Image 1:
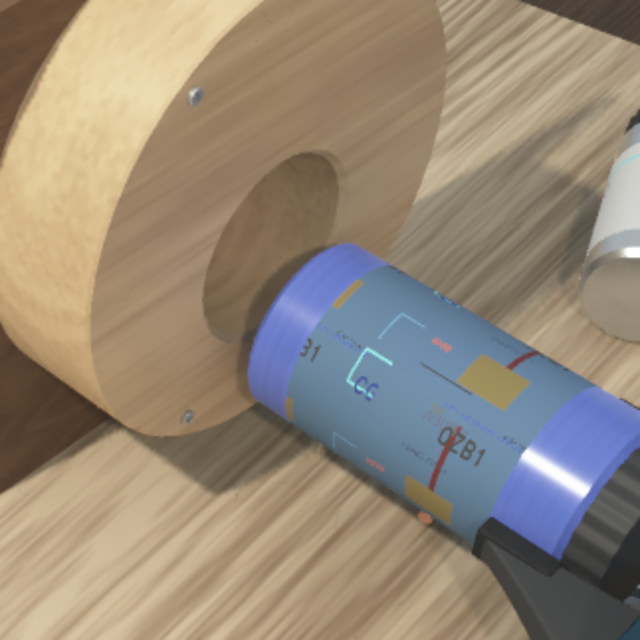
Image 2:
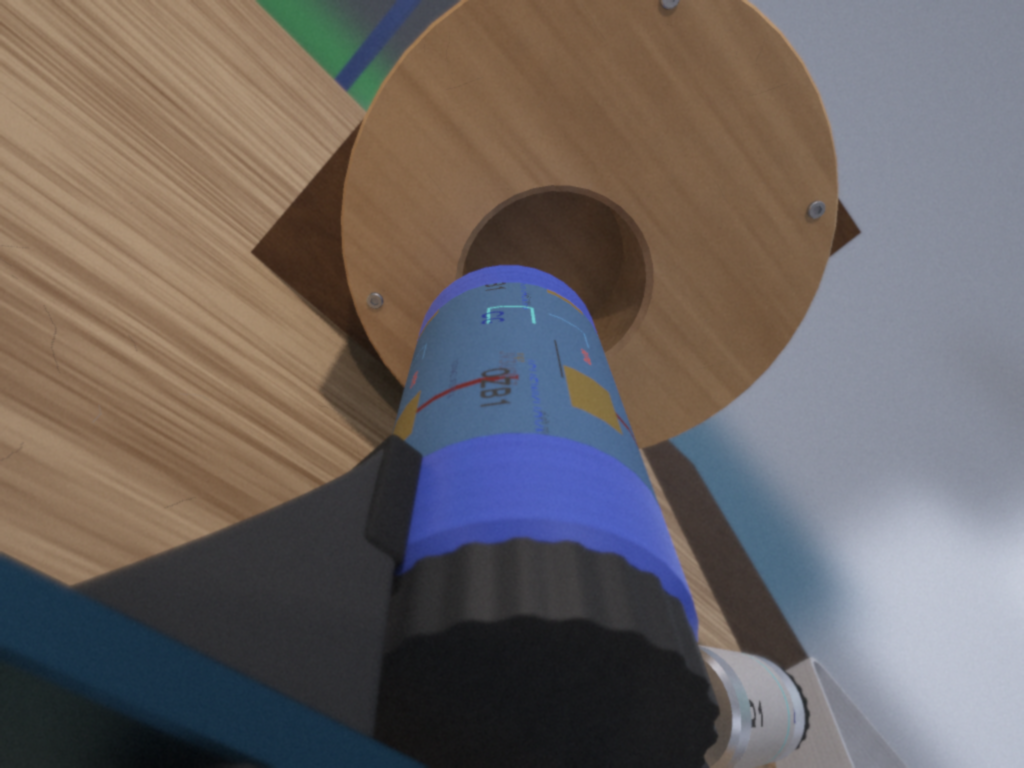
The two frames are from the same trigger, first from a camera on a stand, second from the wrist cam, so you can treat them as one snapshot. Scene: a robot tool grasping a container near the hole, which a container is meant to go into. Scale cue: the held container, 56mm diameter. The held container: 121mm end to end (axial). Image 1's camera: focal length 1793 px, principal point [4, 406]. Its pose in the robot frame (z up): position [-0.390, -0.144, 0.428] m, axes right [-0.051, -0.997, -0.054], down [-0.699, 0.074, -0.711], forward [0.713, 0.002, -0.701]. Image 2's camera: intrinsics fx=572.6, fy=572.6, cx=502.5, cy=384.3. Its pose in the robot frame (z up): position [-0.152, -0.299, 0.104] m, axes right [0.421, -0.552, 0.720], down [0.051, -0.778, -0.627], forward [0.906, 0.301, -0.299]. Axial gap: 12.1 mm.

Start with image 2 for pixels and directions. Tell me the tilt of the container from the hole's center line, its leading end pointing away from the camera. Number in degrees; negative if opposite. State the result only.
-3
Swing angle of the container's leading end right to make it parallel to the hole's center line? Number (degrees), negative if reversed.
-1
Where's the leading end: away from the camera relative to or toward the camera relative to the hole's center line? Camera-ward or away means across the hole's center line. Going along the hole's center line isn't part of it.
away
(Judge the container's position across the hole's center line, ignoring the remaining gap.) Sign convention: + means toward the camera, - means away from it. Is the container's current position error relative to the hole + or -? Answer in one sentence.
The error is -.
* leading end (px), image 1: [303, 321]
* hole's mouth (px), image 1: [276, 248]
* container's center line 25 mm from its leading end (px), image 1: [369, 362]
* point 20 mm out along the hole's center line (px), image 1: [328, 278]
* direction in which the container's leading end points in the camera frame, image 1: [-0.70, -0.51, 0.50]
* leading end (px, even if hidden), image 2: [507, 348]
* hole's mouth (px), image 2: [554, 289]
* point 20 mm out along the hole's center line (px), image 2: [561, 309]
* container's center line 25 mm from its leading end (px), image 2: [509, 388]
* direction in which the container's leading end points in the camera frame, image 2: [-0.01, -0.50, 0.86]
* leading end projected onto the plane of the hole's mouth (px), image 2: [506, 333]
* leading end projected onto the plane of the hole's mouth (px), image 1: [274, 303]
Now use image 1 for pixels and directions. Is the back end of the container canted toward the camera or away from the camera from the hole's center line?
away
